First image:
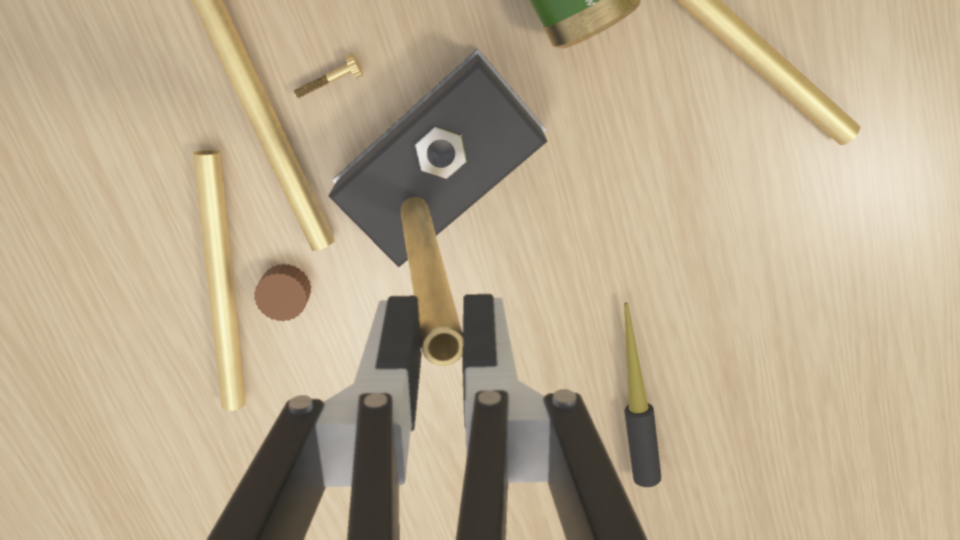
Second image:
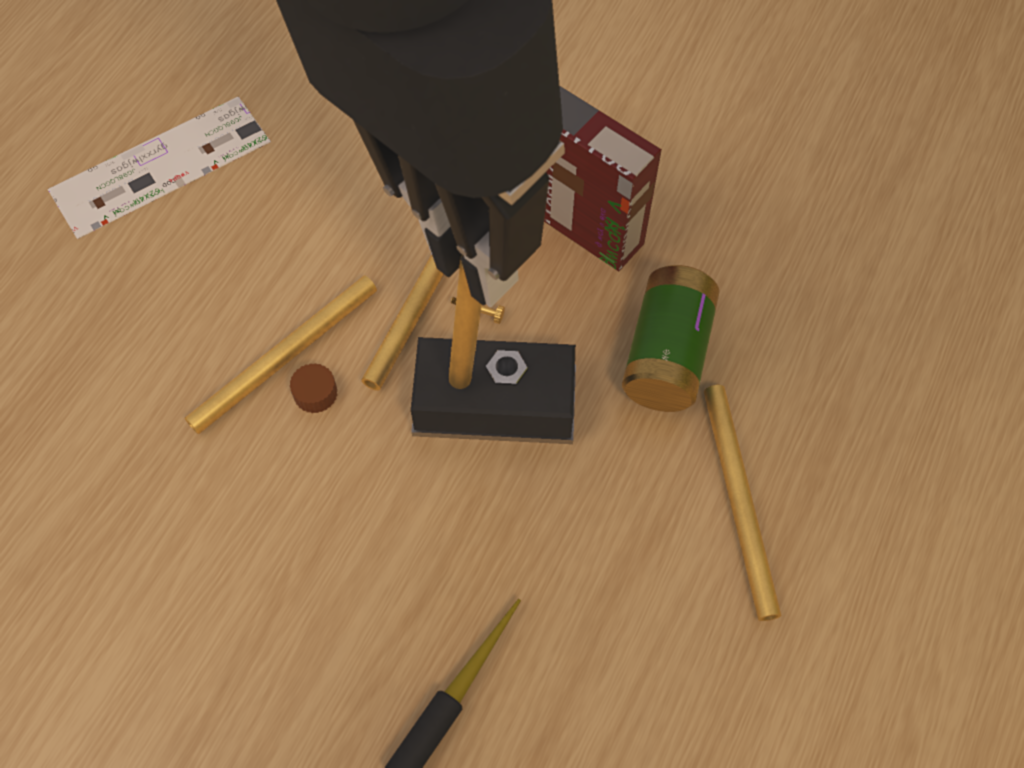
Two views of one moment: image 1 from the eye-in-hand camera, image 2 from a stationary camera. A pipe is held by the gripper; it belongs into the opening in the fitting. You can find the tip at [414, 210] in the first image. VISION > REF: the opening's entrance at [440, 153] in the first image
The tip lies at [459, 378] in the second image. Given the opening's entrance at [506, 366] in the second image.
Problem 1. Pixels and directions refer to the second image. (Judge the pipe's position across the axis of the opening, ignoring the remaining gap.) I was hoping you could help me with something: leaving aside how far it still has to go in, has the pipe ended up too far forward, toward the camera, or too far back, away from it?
forward
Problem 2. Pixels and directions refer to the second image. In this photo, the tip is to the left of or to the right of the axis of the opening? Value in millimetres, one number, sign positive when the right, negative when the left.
-23.0
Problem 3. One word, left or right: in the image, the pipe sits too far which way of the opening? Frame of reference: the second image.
left
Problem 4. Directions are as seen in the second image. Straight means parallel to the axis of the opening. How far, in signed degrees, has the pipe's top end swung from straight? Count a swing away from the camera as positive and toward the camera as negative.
-5°
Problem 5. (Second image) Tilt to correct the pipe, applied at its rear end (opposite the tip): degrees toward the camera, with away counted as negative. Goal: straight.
-5°
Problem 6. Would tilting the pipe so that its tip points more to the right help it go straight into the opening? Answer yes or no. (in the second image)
yes
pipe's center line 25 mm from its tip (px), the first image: [418, 230]
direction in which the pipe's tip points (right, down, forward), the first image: [-0.14, -0.35, 0.93]
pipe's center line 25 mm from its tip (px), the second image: [462, 357]
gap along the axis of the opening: 2.7 mm
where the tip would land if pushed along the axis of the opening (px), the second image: [460, 381]
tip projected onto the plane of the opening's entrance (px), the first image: [414, 208]
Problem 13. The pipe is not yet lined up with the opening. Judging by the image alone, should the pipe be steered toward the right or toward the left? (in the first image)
Toward the right
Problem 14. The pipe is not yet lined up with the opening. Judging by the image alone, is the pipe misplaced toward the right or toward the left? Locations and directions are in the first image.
Toward the left
